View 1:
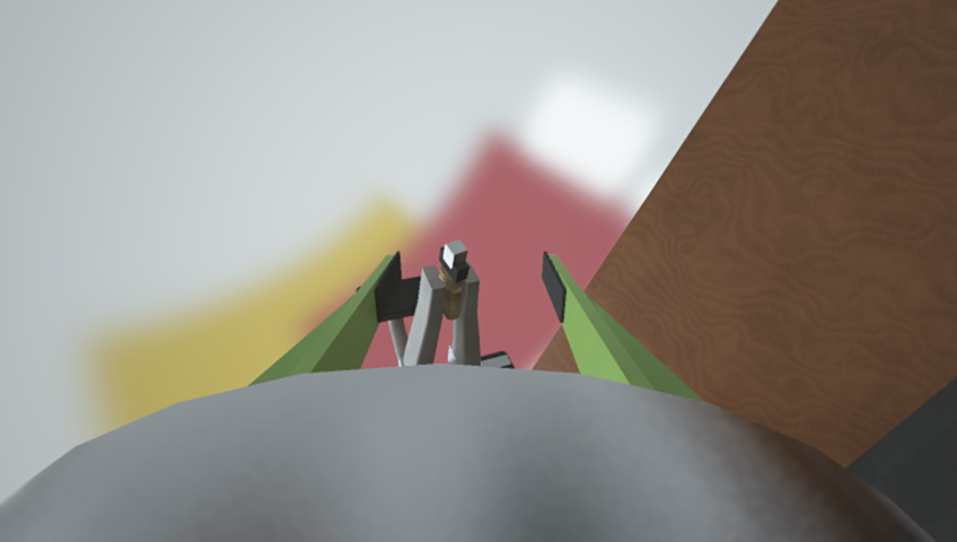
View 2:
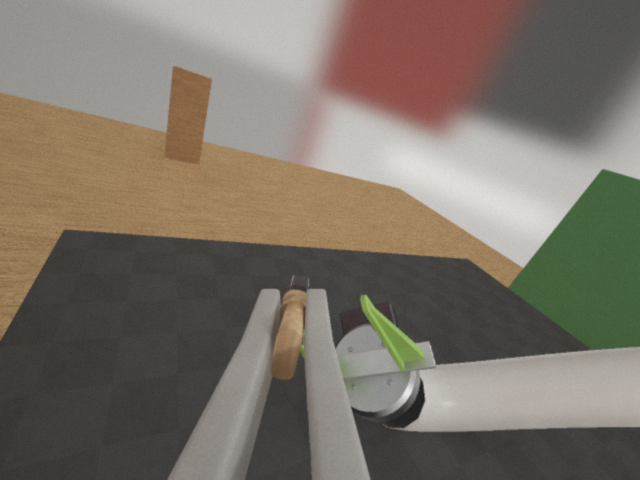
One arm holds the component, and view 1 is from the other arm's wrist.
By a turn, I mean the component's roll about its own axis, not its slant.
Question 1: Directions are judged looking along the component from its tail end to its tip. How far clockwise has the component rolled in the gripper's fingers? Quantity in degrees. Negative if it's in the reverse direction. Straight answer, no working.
12

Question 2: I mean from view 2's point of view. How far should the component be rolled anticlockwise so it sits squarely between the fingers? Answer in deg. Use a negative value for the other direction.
12

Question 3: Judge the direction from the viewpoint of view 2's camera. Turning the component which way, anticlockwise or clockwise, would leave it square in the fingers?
Anticlockwise
